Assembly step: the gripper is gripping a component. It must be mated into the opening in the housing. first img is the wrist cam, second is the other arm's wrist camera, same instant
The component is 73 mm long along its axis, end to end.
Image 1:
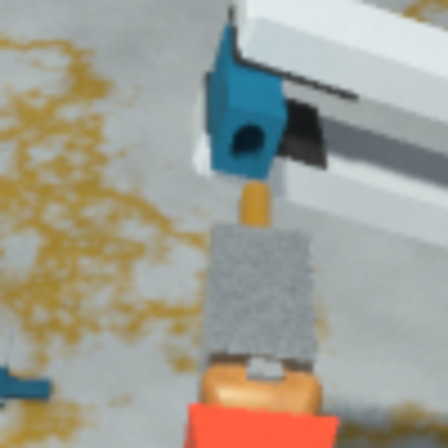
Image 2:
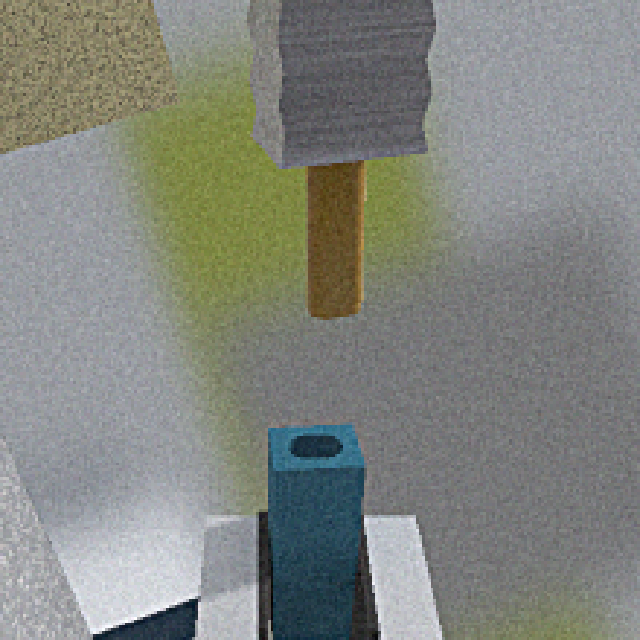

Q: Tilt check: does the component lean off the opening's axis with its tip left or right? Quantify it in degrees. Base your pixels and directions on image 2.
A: right, 2°

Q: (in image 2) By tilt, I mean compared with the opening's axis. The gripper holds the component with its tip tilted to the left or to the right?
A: The tip is tilted to the right.

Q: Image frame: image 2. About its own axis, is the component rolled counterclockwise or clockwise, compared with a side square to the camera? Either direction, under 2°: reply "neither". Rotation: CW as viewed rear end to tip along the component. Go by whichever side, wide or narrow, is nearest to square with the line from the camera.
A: counterclockwise

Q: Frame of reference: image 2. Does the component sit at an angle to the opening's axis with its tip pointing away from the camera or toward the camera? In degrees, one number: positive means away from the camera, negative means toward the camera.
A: -1

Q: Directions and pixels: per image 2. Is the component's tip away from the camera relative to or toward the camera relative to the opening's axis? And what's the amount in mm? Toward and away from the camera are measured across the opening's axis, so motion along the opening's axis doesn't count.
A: away, 0.2 mm

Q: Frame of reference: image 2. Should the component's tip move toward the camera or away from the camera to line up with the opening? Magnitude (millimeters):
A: toward, 0.2 mm
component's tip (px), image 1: [254, 198]
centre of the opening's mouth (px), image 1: [247, 144]
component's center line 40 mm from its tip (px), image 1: [254, 408]
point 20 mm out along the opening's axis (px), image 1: [252, 219]
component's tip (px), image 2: [334, 310]
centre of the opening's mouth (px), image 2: [315, 446]
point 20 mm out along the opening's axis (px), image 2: [322, 286]
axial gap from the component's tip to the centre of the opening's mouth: 17.2 mm
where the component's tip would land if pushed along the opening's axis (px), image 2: [326, 445]
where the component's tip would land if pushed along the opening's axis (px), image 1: [250, 136]
